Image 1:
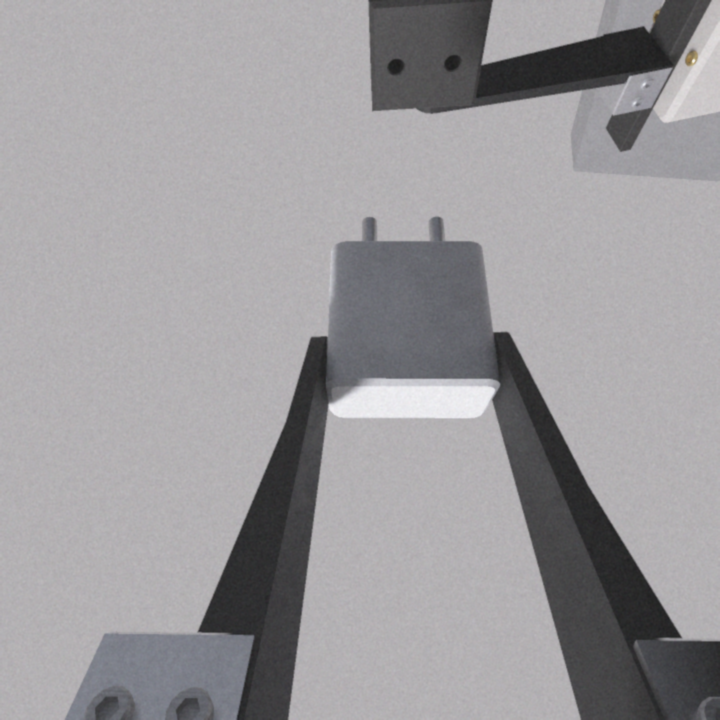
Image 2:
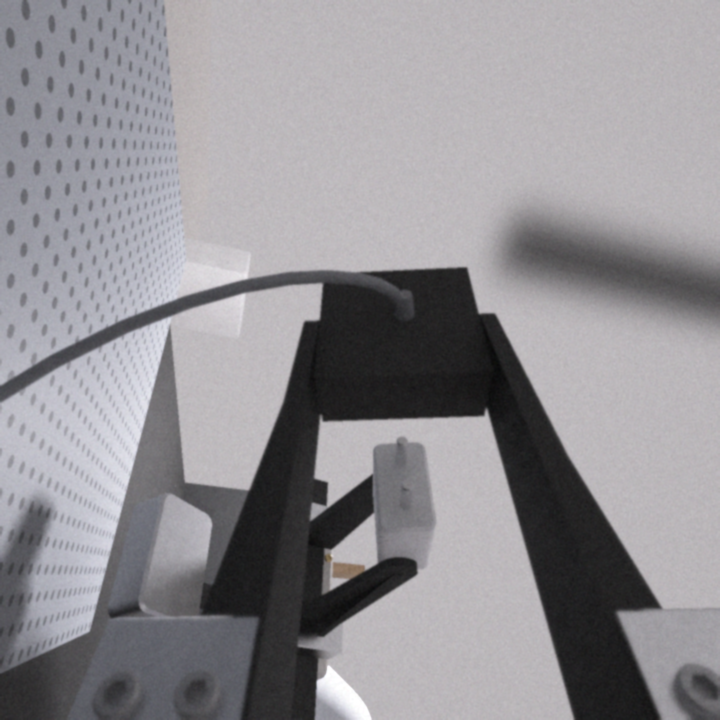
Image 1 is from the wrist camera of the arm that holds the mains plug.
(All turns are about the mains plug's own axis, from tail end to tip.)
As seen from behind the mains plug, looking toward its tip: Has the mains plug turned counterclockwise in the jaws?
No
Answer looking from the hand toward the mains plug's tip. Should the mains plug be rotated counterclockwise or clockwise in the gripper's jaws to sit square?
Counterclockwise
